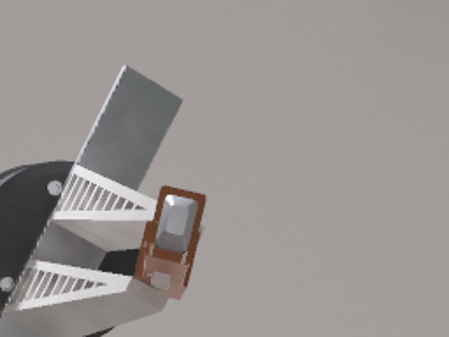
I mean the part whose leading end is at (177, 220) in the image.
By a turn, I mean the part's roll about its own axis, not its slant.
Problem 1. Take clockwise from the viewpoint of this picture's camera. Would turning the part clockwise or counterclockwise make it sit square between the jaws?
clockwise
